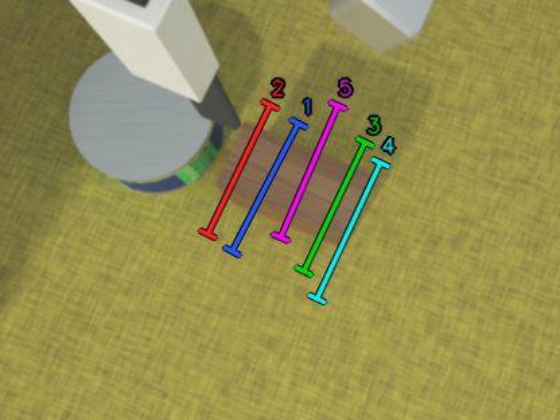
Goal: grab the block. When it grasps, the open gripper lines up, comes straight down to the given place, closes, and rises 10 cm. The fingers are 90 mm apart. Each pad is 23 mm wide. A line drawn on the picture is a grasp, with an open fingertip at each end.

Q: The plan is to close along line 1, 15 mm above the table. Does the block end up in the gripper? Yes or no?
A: Yes
